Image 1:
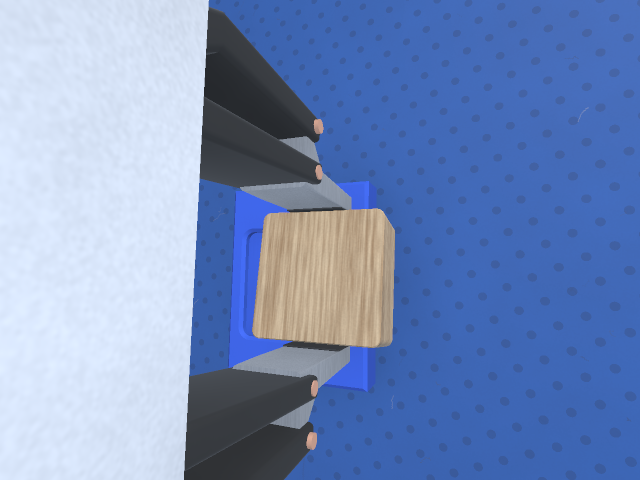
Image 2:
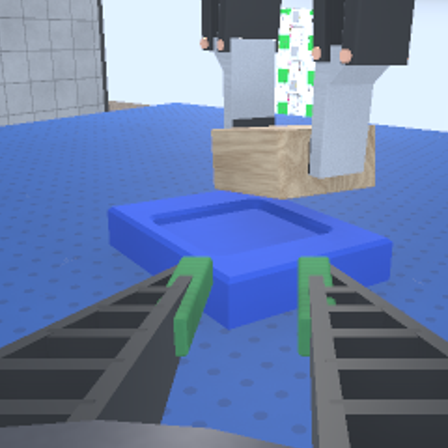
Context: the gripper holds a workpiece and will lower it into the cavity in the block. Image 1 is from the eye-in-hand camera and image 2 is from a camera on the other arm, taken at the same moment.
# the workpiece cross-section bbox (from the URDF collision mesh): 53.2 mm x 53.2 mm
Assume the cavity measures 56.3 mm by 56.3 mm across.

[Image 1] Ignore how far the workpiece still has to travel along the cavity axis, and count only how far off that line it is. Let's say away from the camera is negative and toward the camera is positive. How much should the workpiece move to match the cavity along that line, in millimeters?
-30 mm
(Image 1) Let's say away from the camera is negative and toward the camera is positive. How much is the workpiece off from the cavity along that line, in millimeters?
+30 mm
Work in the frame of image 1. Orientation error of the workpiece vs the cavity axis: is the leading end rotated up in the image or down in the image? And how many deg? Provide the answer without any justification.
8° down
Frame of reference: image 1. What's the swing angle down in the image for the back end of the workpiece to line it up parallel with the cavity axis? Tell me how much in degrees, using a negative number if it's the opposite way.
8
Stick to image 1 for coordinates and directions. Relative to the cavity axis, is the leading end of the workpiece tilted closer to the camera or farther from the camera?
Farther
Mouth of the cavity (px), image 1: [289, 284]
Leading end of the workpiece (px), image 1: [336, 282]
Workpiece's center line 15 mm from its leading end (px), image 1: [325, 278]
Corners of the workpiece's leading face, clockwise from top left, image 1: [289, 228], [395, 226], [392, 347], [279, 337]
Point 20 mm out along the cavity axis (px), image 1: [270, 284]
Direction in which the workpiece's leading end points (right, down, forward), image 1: [0.34, 0.24, 0.91]
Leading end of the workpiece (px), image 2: [293, 187]
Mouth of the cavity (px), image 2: [239, 223]
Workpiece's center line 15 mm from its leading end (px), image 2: [292, 153]
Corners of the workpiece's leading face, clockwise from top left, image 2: [211, 188], [302, 178], [378, 186], [282, 200]
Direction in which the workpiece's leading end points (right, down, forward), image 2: [0.03, 0.98, 0.21]
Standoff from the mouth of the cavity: 11 mm
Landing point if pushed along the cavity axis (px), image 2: [293, 211]
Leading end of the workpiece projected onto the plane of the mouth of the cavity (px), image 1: [343, 282]
